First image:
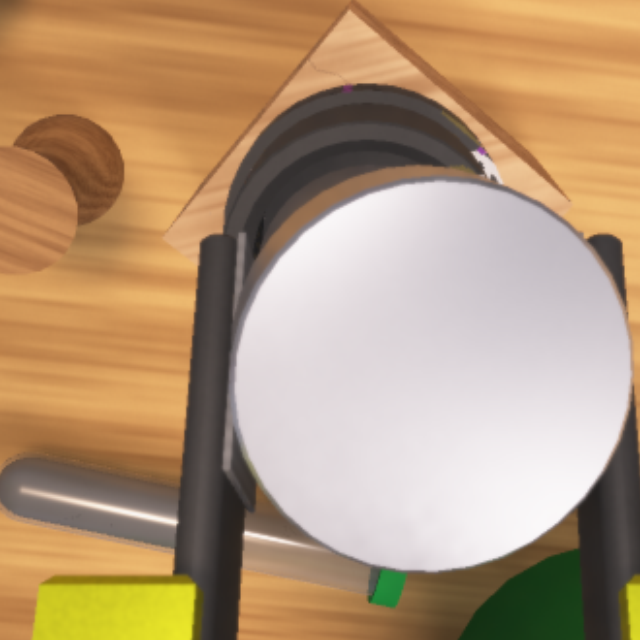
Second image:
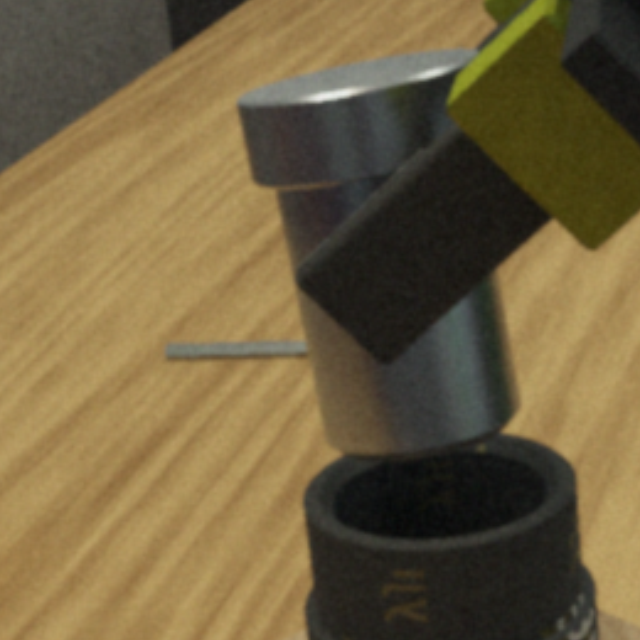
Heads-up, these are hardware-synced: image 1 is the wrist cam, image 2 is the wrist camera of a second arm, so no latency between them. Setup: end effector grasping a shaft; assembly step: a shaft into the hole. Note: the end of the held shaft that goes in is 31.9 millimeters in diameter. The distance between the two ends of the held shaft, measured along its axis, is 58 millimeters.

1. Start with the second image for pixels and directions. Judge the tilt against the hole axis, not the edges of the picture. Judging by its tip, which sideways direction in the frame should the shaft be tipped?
Left
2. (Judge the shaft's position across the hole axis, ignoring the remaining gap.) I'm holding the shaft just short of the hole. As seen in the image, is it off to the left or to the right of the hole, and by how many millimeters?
To the left, 1 mm
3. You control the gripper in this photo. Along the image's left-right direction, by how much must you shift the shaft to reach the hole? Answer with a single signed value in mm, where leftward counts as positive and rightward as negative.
-1 mm
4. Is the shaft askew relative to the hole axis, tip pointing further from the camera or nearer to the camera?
Nearer
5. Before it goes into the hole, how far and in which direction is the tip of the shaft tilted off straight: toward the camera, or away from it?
7.3° toward the camera
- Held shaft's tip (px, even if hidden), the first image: [368, 276]
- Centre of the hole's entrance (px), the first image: [368, 268]
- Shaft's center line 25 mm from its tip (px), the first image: [391, 311]
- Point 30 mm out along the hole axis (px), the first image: [368, 332]
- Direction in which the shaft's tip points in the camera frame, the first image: [-0.15, -0.18, 0.97]
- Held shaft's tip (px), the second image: [424, 431]
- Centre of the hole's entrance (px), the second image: [438, 484]
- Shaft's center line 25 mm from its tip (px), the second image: [396, 281]
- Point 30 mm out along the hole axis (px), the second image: [422, 311]
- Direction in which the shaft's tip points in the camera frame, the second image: [0.20, 0.95, 0.25]
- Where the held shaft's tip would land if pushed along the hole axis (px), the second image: [429, 484]
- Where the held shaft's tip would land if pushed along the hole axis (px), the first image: [368, 259]
